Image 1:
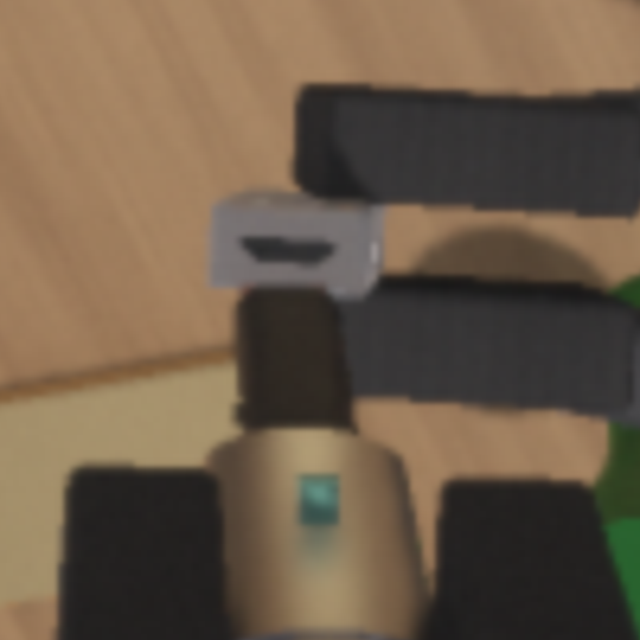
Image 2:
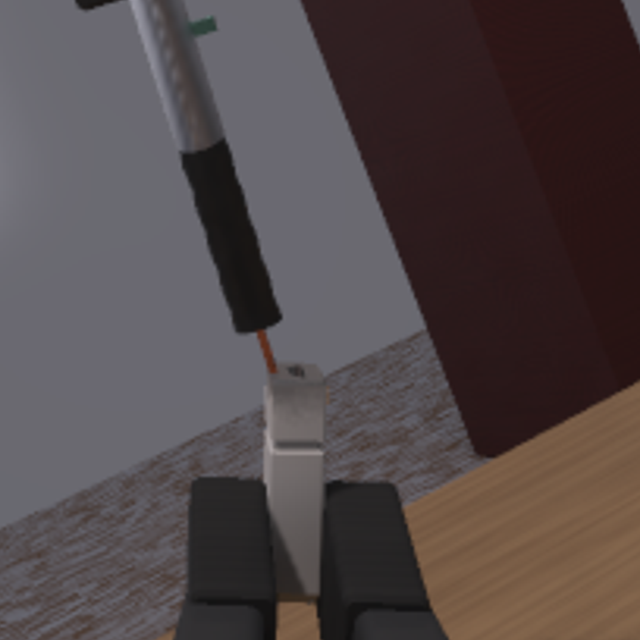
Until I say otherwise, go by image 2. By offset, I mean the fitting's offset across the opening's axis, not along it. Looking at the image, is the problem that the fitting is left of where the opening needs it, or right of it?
It's left of it.
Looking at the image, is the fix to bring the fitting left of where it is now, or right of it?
The fix is to bring it right.
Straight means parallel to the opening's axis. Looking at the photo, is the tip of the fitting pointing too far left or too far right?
It's pointing too far right.
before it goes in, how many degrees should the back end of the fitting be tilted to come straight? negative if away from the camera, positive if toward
-10°
